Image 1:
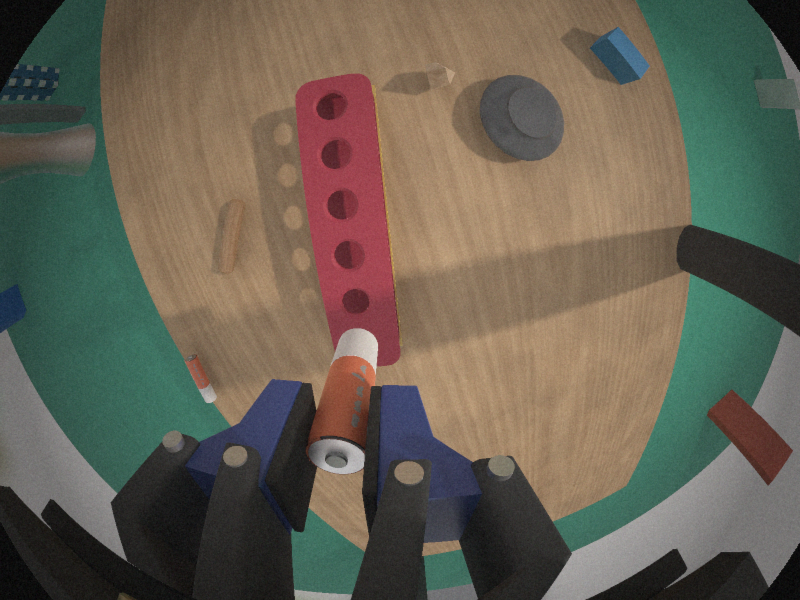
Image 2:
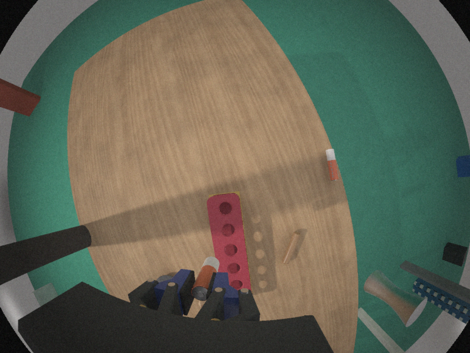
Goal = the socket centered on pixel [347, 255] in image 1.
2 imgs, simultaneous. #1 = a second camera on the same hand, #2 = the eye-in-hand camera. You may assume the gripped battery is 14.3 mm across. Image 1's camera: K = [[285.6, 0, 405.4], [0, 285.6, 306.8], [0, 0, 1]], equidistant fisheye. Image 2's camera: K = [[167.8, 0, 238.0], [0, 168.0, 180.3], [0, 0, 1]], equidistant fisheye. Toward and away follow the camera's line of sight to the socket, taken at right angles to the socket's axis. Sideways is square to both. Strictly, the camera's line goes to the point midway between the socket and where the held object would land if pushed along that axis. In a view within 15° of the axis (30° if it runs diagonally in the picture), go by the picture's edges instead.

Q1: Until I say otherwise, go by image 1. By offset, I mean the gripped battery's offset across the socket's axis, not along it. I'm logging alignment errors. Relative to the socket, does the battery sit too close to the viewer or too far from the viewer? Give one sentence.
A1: It sits too far from the viewer.
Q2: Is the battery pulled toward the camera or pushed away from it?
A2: pushed
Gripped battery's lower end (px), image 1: (358, 345)
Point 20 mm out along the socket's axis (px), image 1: (341, 264)
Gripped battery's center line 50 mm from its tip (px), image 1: (336, 457)
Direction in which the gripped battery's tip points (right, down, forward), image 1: [-0.04, -0.38, 0.92]
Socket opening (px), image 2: (231, 250)
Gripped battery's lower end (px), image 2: (212, 263)
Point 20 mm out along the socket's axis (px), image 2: (230, 256)
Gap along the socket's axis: 73.3 mm
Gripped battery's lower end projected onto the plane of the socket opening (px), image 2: (220, 239)
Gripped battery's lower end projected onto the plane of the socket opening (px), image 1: (372, 282)
